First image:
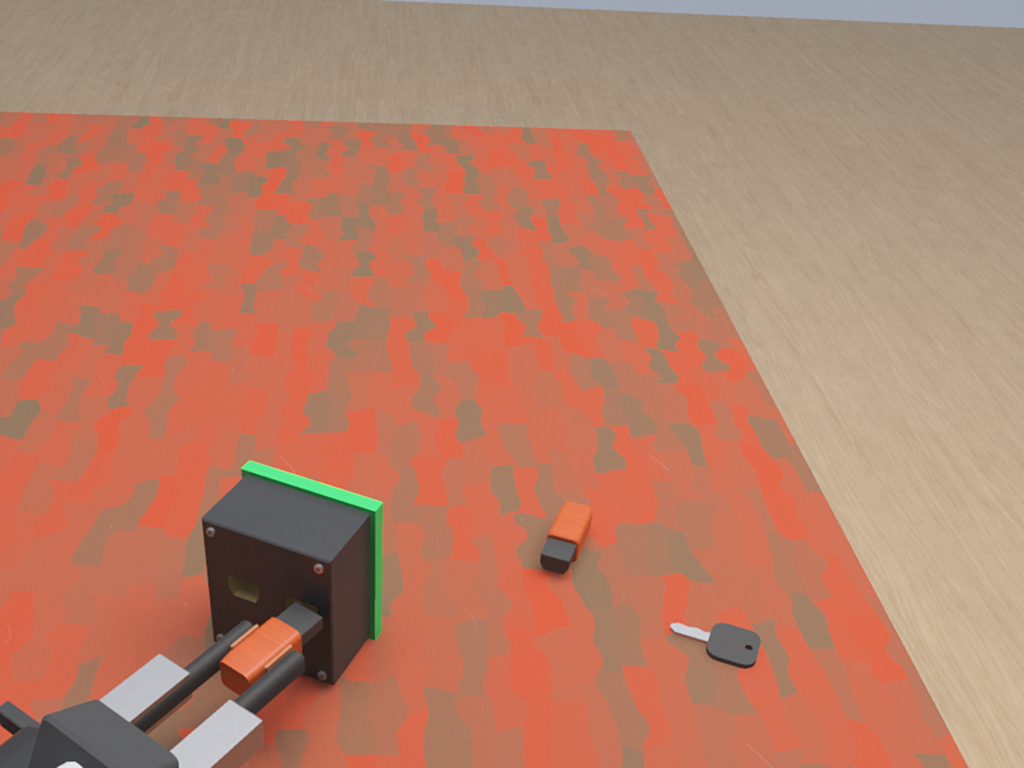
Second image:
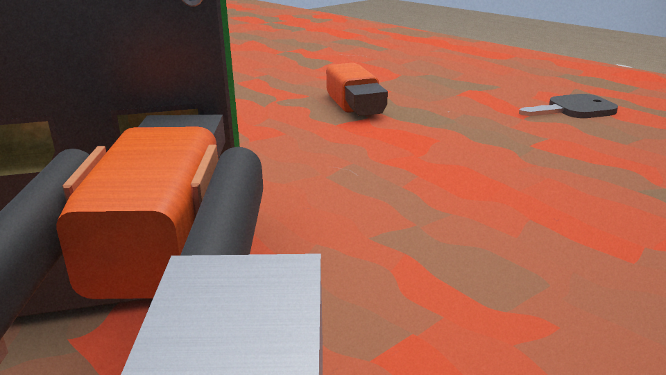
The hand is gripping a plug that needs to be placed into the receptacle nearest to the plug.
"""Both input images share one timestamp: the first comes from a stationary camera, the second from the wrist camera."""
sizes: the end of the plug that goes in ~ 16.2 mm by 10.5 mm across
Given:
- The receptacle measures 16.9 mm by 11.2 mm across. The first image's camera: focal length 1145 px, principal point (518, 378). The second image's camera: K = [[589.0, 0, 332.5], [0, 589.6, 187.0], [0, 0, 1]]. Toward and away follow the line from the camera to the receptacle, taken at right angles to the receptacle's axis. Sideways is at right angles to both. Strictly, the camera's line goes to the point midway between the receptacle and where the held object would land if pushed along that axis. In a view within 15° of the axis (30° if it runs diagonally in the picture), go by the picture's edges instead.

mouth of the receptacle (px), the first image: (301, 610)
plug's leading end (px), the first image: (309, 617)
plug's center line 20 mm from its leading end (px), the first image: (278, 643)
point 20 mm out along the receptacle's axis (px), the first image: (278, 638)
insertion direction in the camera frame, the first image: [0.37, -0.47, 0.80]
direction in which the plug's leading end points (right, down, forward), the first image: [0.55, -0.43, 0.72]
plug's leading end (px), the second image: (188, 137)
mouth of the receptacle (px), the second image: (161, 136)
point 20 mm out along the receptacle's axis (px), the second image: (156, 172)
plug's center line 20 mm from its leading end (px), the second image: (165, 177)
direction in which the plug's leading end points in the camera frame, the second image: [-0.01, -0.45, 0.89]
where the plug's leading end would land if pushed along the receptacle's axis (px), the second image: (188, 133)
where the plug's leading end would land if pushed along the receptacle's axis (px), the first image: (312, 613)

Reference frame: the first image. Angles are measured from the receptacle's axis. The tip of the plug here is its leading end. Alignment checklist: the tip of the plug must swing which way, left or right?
left

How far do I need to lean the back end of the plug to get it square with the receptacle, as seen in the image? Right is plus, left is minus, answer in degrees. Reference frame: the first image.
10°

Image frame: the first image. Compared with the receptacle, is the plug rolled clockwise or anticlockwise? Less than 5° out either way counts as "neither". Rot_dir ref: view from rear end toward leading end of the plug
neither

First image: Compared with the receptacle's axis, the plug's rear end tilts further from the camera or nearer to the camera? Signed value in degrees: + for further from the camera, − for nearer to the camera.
7

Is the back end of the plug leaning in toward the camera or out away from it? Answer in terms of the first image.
away

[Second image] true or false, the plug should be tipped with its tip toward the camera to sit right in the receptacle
false

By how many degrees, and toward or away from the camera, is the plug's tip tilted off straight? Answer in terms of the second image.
3 degrees, toward the camera.
